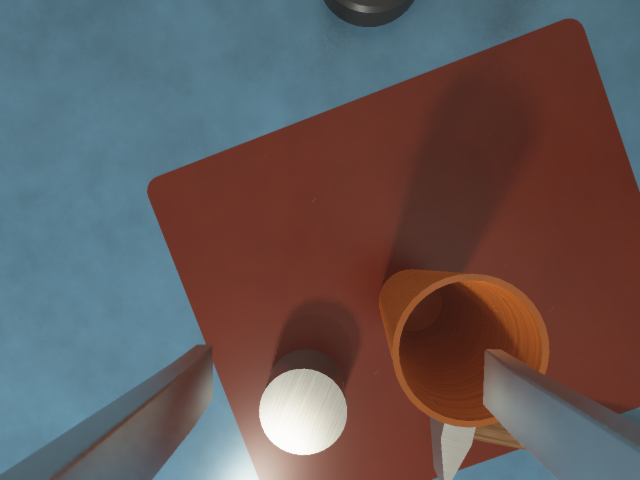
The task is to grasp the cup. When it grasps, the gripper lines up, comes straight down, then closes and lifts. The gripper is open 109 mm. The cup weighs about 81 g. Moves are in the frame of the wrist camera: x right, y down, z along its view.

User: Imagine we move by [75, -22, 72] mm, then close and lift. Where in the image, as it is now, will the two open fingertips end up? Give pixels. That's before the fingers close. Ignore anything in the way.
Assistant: [369, 290] and [542, 292]

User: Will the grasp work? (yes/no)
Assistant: yes

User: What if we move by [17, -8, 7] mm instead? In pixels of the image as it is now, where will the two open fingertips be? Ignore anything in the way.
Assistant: [257, 346] and [514, 351]

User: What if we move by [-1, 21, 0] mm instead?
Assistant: [210, 424] and [481, 430]

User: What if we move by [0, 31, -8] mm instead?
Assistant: [205, 463] and [494, 470]

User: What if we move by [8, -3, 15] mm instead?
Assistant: [240, 353] and [483, 357]
